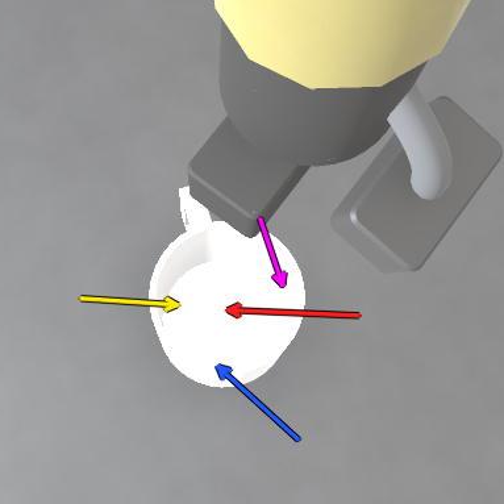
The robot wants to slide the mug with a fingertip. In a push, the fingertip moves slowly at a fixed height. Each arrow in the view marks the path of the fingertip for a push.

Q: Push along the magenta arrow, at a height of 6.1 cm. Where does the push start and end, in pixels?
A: From [260, 219] to [282, 284]

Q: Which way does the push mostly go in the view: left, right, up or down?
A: down

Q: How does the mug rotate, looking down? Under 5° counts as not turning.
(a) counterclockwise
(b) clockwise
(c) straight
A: b
